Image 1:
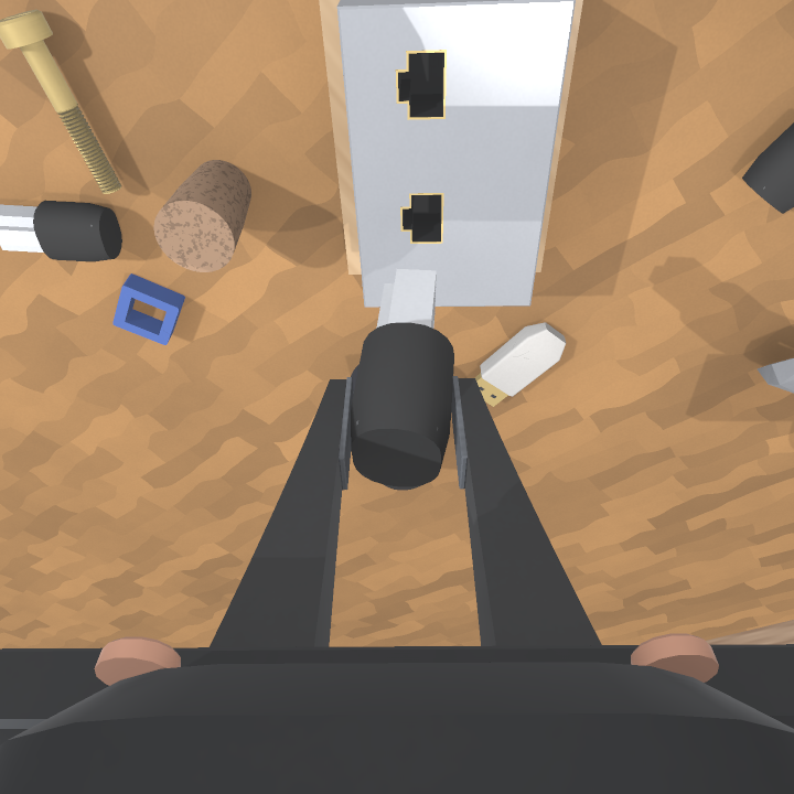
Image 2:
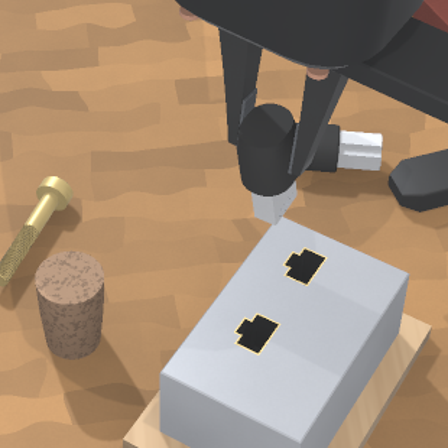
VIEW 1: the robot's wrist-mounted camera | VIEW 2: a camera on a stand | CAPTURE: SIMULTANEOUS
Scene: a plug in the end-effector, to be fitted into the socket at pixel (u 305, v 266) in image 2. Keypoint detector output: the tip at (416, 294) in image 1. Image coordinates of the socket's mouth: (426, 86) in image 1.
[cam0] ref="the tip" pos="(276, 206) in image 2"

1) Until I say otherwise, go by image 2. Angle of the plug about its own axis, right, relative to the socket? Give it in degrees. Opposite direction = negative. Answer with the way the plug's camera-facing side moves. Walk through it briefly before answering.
Across its tip, its midline runs from (262, 200) to (290, 212)
Matched to the socket, that would run from (261, 200) to (290, 212)
So it's rolled about 1° left
Answer: -1
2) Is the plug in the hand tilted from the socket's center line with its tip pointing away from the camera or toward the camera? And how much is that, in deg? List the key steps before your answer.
Tip at (276, 206)
30 mm back along its center line: (267, 135)
If it were straight, that would be at (282, 127)
The difference has a component of 7.7 px toward the camera
At about 2.76 px/mm, that's 7.7 / 2.76 = 2.8 mm
Its rear end leans asin(2.8 / 30) = 5° that way, so its tip points away from the camera
Answer: 5 degrees away
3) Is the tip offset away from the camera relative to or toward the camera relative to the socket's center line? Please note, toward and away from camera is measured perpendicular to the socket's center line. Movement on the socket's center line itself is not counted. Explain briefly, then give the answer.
Image 2: tip at (276, 206), socket at (305, 266)
Image 1: tip at (416, 294), socket at (426, 86)
Let g be the gap along the axis, d the offset away from image 2's camera, and s the offset to the right in image 2
s ≈ -10.0 mm
In image 2 it looks 15.2 mm out along the axis: 0.64 g + 0.76 d + 0.01 s = 15.2
In image 1 it looks 32.1 mm out along the axis: 0.28 g - 0.87 d - 0.4 s = 32.1
Solving: g = 45.0 mm, d = -17.8 mm
Answer: toward
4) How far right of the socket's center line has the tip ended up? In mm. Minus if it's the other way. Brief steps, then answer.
Tip at (276, 206), socket at (305, 266)
Gap along the axis ≈ 44.9 mm
Pushed straight in, it lands at (267, 310)
Its miss has a component of 33.9 px left
Scale that way ≈ 3.39 px/mm
Offset = 33.9 / 3.39 = 10.0 mm
Answer: -10.0
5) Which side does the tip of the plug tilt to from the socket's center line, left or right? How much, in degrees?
7 degrees right
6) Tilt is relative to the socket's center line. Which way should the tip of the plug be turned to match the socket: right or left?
Left
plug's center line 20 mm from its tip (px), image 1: (405, 383)
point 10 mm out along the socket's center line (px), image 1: (426, 102)
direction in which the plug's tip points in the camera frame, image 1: [0.10, -0.79, 0.61]
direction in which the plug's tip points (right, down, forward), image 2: [0.08, 0.66, 0.75]
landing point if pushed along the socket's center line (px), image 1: (418, 183)
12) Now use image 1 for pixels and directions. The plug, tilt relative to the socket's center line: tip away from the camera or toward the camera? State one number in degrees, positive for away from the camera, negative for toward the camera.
-8
